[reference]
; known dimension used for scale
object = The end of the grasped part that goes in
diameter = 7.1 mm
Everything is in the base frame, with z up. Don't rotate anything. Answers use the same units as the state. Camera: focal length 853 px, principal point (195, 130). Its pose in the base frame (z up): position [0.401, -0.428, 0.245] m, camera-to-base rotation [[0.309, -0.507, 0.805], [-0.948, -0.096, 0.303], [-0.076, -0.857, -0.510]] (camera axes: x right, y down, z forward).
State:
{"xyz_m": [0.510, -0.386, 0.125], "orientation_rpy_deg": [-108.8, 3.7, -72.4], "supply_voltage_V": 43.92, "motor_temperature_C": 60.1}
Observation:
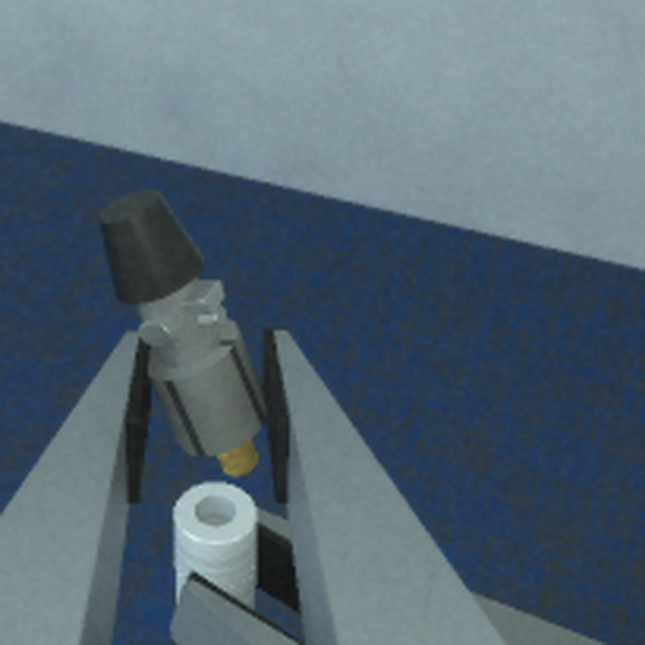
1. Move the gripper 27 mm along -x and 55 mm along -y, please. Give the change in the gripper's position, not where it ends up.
[-0.027, -0.055, 0.000]

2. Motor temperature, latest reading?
60.1 C

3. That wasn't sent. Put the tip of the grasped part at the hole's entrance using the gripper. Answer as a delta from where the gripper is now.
[-0.004, 0.005, -0.011]
